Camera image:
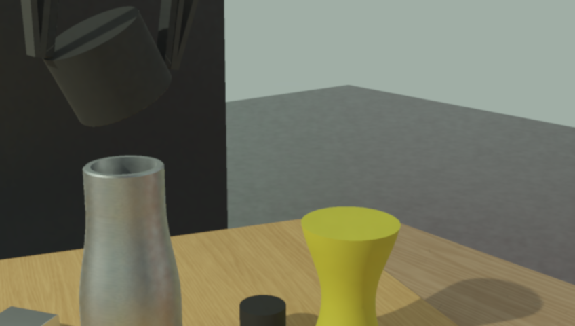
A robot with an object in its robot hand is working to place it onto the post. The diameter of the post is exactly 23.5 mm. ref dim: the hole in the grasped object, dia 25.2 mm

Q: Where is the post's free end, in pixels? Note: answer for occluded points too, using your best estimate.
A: (123, 165)
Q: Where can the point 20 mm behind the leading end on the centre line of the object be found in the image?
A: (92, 35)
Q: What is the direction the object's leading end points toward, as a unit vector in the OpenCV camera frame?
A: [0.35, 0.79, 0.50]
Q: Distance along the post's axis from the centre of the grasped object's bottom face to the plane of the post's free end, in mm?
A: 20.7 mm
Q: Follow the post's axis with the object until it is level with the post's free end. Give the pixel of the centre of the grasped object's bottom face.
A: (129, 168)
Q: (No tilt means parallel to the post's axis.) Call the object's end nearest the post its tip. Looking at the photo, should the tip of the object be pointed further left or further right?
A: It should be pointed further left.
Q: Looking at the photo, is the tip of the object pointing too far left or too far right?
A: It's pointing too far right.
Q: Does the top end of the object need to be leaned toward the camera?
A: No
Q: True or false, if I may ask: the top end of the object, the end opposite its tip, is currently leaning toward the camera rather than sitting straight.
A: True
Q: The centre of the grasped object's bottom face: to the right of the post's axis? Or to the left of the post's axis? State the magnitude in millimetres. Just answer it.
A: Right, 1.6 mm
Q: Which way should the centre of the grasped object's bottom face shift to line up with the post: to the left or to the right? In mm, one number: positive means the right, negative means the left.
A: -1.6
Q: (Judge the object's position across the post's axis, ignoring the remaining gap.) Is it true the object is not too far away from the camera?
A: Yes
